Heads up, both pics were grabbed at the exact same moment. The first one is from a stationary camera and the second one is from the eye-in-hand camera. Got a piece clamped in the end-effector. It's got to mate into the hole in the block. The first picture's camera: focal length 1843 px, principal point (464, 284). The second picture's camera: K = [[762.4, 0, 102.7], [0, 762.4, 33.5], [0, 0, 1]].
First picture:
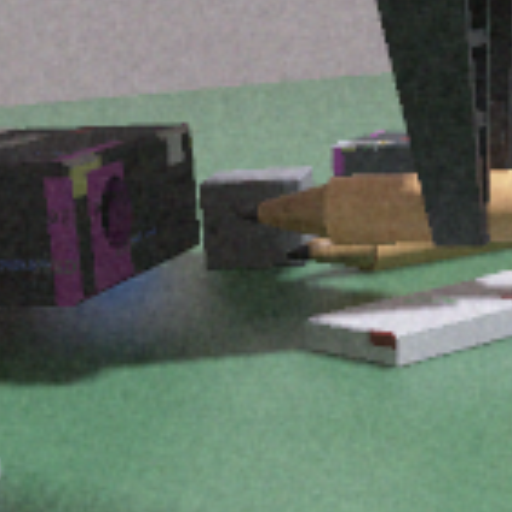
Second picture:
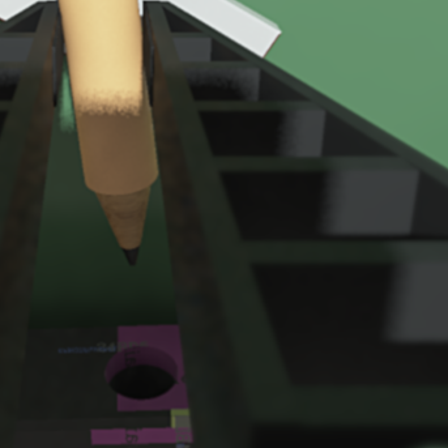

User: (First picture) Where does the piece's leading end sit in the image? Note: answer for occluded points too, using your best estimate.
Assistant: (237, 214)
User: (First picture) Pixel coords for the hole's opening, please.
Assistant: (116, 212)
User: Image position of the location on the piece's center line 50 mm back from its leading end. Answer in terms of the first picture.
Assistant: (459, 207)
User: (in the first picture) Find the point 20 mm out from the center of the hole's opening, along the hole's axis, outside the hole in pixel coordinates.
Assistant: (200, 210)
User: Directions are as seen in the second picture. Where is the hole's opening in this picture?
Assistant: (141, 371)
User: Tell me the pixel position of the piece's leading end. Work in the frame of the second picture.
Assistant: (132, 263)
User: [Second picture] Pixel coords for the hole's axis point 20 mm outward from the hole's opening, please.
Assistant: (138, 298)
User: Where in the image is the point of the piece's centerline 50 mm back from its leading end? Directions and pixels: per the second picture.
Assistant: (105, 50)
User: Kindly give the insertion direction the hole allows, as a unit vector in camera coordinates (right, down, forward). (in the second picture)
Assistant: [0.06, 0.95, 0.32]
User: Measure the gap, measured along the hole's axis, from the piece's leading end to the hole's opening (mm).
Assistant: 28.3 mm
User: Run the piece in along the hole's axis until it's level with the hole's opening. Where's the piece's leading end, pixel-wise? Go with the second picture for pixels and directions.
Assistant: (138, 368)
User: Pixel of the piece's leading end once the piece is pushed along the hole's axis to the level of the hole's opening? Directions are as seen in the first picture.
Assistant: (118, 216)
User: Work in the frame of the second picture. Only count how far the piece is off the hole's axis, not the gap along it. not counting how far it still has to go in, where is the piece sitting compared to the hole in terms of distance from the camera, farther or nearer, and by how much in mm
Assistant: farther, 1.2 mm
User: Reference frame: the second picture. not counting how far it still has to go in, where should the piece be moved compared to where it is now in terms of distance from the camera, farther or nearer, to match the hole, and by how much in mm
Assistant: nearer, 1.2 mm
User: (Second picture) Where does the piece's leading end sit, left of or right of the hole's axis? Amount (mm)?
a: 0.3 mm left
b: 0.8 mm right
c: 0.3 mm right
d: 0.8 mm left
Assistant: d
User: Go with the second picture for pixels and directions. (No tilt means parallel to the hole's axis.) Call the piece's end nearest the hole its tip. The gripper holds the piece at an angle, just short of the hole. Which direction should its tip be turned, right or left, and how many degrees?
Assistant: Left, 4 degrees
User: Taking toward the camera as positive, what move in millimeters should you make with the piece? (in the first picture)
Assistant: 1.0 mm
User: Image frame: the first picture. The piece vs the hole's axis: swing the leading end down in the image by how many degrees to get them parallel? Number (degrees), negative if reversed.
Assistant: 0
